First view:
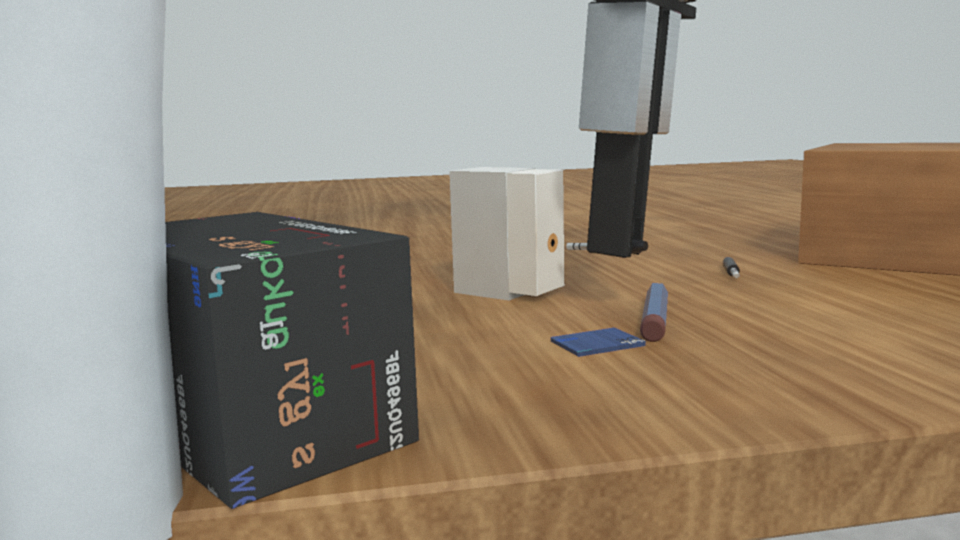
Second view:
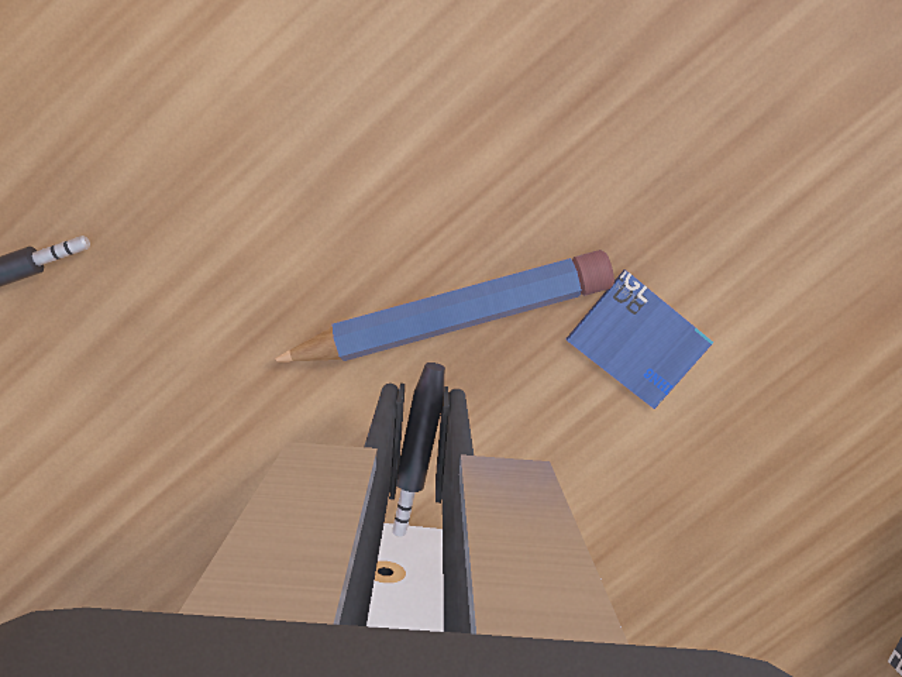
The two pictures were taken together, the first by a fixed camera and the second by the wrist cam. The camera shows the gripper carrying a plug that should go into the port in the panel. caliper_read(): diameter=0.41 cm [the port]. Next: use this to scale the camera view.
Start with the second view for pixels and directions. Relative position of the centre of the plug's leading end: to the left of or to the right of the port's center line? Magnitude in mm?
2.0 mm right
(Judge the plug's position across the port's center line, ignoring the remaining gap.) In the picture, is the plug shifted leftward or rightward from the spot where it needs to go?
It's shifted rightward.
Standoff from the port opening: 10.2 mm
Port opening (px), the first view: (552, 242)
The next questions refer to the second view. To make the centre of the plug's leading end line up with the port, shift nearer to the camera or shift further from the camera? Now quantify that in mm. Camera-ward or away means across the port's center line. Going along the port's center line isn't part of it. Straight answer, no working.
0.9 mm nearer
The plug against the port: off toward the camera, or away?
away
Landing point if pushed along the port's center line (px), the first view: (550, 244)
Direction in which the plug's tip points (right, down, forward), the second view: [-0.20, 0.92, 0.32]
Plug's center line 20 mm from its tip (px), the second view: (414, 462)
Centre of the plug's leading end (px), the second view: (398, 533)
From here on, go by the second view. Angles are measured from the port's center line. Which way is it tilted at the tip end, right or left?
left
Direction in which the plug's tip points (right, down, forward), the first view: [-0.75, -0.01, 0.66]
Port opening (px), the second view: (385, 571)
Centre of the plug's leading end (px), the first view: (567, 246)
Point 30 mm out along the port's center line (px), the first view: (604, 247)
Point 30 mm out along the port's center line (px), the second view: (400, 459)
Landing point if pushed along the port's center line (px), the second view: (393, 570)
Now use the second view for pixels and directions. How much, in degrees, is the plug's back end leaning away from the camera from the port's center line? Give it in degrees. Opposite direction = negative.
-5
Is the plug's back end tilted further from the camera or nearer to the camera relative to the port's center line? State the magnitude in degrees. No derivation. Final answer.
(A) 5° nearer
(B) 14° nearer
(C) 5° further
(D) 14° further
A
